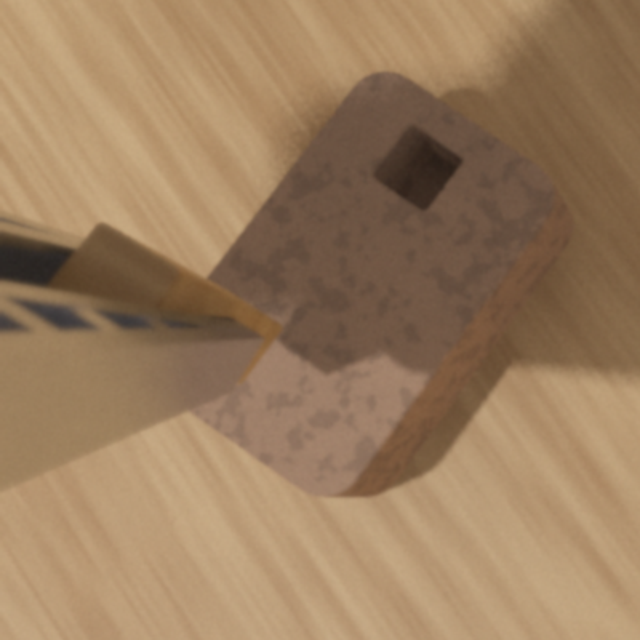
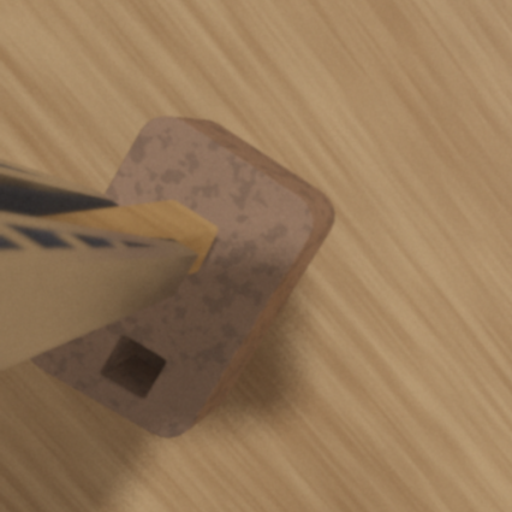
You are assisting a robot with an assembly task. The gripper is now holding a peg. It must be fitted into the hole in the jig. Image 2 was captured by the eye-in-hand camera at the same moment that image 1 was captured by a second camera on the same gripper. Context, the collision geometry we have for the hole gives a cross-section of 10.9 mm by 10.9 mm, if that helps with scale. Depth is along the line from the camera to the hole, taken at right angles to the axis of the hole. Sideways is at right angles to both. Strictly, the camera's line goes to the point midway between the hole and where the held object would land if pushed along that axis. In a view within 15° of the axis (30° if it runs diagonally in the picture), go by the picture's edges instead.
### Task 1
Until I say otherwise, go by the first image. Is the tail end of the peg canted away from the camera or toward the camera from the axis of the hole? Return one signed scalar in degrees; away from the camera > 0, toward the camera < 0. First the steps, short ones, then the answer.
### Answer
Tip at (230, 336)
30 mm back along its center line: (120, 287)
If it were straight, that would be at (87, 290)
The difference has a component of 24.1 px toward the camera
At about 8.55 px/mm, that's 24.1 / 8.55 = 2.8 mm
Its tail end leans asin(2.8 / 30) = 5° that way, so its tip points away from the camera
Answer: -5
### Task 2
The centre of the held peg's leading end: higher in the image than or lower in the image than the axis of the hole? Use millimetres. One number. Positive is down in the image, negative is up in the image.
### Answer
36.8
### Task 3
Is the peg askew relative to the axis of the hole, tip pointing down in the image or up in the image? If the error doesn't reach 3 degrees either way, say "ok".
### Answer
Down
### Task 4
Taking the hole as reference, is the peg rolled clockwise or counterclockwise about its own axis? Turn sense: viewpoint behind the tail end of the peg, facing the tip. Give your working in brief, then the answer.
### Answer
Across its tip, its midline runs from (207, 367) to (253, 306)
Matched to the hole, that would run from (206, 366) to (254, 307)
So it's rolled about 2° counterclockwise
Answer: Counterclockwise
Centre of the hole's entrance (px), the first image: (417, 167)
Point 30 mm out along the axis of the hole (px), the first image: (337, 87)
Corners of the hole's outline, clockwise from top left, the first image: (410, 122), (464, 158), (424, 212), (369, 175)
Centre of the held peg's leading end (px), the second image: (184, 236)
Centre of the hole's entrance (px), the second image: (132, 367)
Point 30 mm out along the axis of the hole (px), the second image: (35, 418)
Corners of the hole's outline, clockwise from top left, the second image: (121, 333), (167, 361), (143, 400), (97, 374)
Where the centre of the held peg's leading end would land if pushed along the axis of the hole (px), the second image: (216, 228)
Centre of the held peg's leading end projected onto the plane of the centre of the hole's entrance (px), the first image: (277, 351)
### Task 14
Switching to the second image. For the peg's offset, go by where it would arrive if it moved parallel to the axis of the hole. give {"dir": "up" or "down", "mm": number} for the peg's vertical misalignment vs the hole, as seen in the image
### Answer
{"dir": "up", "mm": 20.6}
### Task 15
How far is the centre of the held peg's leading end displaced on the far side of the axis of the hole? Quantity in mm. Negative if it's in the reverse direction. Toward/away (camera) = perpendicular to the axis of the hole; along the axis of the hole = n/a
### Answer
-30.5
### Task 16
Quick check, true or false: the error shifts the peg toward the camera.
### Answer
True
